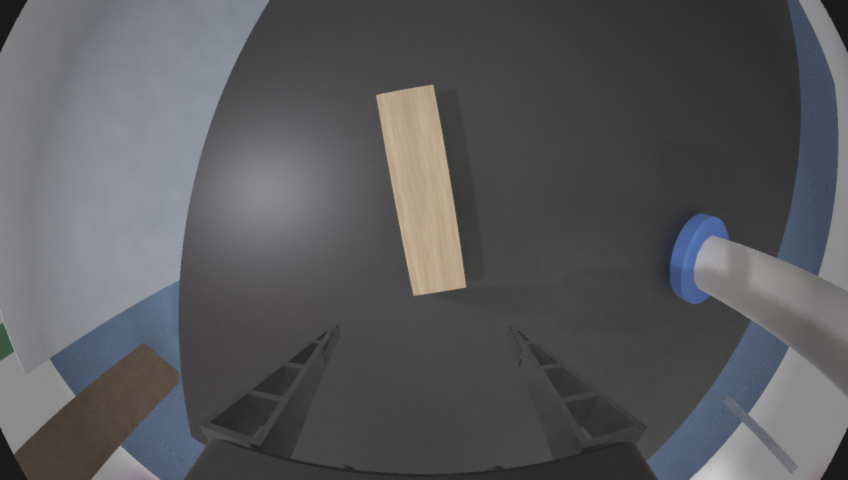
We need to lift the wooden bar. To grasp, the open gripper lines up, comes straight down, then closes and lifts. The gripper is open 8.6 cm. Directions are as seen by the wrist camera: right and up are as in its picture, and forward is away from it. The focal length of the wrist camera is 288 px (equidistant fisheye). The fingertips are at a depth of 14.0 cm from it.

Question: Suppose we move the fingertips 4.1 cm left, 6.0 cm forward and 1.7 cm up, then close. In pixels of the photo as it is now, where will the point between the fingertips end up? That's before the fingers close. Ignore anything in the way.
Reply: [365, 282]

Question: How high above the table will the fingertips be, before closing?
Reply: 0.7 cm

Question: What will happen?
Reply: A finger hits the wooden bar on the way in.
